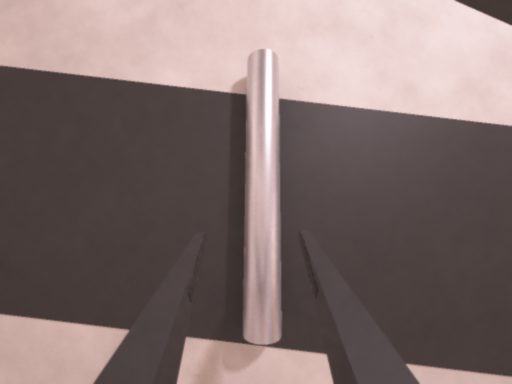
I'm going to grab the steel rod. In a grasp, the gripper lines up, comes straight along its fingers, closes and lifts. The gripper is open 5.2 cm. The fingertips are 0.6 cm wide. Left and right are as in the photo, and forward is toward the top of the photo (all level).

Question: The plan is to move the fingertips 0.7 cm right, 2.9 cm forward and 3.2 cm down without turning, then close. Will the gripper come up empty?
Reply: Yes
